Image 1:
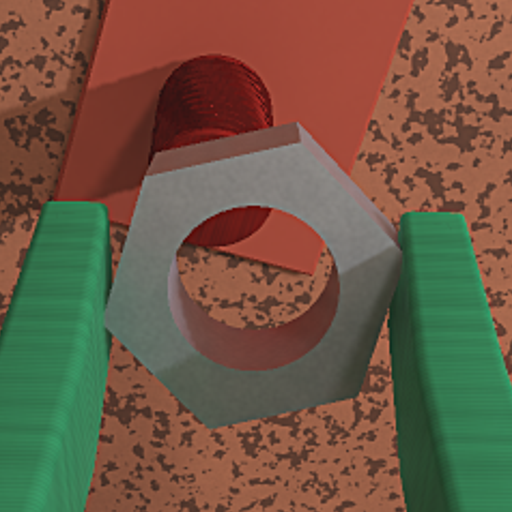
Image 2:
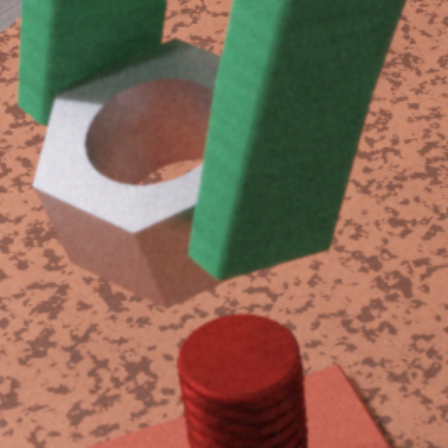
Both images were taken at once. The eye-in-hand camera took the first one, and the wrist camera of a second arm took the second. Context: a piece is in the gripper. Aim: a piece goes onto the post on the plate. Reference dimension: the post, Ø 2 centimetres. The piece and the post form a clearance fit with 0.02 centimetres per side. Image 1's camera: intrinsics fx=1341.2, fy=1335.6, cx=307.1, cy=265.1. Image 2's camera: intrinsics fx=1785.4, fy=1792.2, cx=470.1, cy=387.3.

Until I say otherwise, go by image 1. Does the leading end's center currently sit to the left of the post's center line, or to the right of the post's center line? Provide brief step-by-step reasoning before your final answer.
Leading end at [254, 255], post at [211, 191]
Gap along the axis ≈ 26.4 mm
Pushed straight on, it lands at [252, 177]
Its miss has a component of 40.5 px right
Scale that way ≈ 6.76 px/mm
Offset = 40.5 / 6.76 = 6.0 mm
So: right

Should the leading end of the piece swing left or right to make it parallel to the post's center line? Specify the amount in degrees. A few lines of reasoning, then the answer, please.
Leading end at [254, 255]
10 mm back along its center line: [254, 274]
If it were straight, that would be at [255, 290]
The difference has a component of 1.8 px left
At about 8.1 px/mm, that's 1.8 / 8.1 = 0.2 mm
Its rear end leans asin(0.2 / 10) = 1° that way, so its leading end points right
So: 1° left

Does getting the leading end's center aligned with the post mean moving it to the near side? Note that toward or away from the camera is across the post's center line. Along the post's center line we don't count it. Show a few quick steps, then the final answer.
Image 1: leading end at [254, 255], post at [211, 191]
Image 2: leading end at [186, 210], post at [238, 353]
Let g be the gap along the axis, d the offset away from image 1's camera, and s the offset to the right in image 1
s ≈ 6.0 mm
In image 1 it looks 8.2 mm out along the axis: 0.4 g + 0.92 d - 0.03 s = 8.2
In image 2 it looks 21.7 mm out along the axis: 0.72 g + 0.38 d + 0.58 s = 21.7
Solving: g = 26.6 mm, d = -2.5 mm
So: no

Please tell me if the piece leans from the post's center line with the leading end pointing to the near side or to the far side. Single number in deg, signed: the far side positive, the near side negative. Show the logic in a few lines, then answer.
If it were straight, the piece would be seen about 26° from end-on
It's seen about 14° from end-on
Its rear end leans 26 - 14 = 12° to the near side, so its leading end points to the far side
So: +12

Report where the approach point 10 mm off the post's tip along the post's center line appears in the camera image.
[210, 219]

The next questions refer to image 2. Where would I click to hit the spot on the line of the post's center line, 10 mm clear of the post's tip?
[233, 306]

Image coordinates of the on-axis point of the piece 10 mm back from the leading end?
[168, 164]

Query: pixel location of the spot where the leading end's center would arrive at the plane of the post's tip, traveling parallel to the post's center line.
[204, 340]
